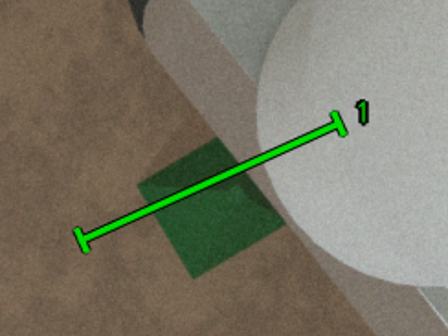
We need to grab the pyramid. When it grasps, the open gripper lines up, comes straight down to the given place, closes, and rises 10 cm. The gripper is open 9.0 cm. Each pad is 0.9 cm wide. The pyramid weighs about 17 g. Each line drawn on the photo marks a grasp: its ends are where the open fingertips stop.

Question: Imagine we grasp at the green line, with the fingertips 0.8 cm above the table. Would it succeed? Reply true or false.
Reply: true
